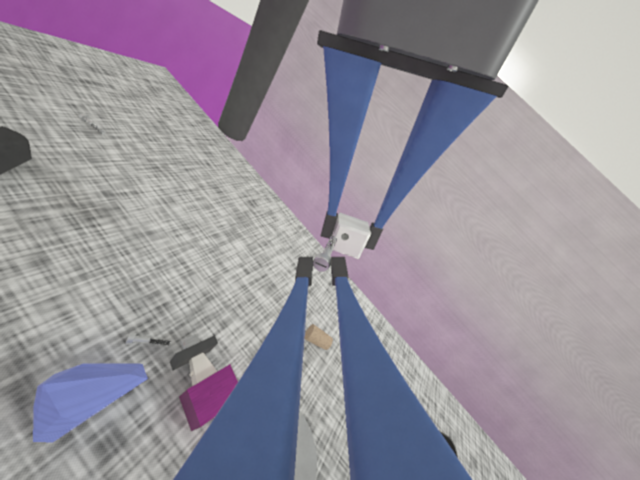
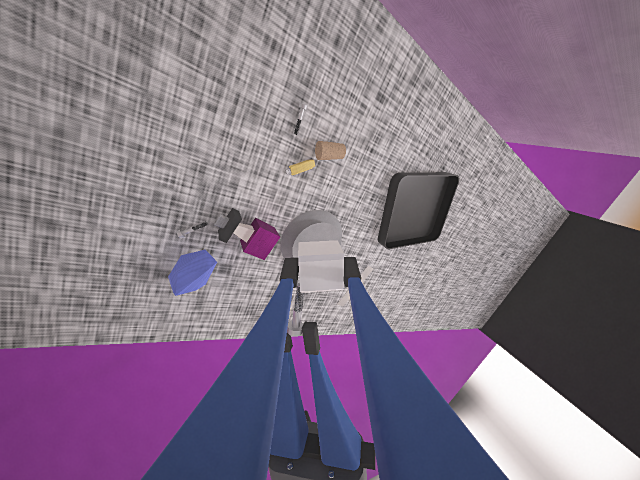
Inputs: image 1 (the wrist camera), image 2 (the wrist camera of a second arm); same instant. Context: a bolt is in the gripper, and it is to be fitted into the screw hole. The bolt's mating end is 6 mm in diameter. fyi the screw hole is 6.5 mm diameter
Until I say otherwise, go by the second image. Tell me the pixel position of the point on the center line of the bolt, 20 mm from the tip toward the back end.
(297, 310)
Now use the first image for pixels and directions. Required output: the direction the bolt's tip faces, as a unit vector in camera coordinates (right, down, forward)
[0.24, -0.43, 0.87]
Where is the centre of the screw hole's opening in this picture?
(344, 236)
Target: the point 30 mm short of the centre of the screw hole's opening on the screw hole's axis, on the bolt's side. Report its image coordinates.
(345, 257)
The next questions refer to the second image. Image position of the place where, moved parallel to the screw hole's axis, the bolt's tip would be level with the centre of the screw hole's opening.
(301, 283)
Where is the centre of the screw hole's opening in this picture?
(313, 286)
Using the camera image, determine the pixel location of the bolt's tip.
(301, 284)
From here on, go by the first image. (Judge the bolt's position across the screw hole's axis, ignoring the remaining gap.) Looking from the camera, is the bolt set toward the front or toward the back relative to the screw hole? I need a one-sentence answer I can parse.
It is set toward the back.
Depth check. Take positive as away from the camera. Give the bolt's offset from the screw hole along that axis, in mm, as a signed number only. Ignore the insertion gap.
+1.9
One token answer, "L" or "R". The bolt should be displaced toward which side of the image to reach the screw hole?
R
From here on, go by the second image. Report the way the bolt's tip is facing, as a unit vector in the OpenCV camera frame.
[0.16, -0.93, -0.33]
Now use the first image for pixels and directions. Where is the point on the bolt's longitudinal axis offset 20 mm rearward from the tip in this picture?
(327, 251)
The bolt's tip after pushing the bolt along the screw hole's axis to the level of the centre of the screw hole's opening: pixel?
(333, 238)
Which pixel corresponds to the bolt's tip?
(333, 239)
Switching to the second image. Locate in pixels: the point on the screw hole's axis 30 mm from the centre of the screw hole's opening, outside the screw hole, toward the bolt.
(314, 325)
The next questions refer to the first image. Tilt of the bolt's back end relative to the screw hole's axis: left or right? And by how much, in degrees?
10 degrees left
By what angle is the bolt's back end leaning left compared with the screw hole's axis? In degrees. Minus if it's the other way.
10
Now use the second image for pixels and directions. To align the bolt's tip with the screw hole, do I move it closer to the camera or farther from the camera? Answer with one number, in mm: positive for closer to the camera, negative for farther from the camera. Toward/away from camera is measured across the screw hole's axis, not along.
4.4
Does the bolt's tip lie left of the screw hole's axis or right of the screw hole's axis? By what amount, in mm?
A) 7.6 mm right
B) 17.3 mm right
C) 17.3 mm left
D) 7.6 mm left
D
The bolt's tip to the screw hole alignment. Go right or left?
Right
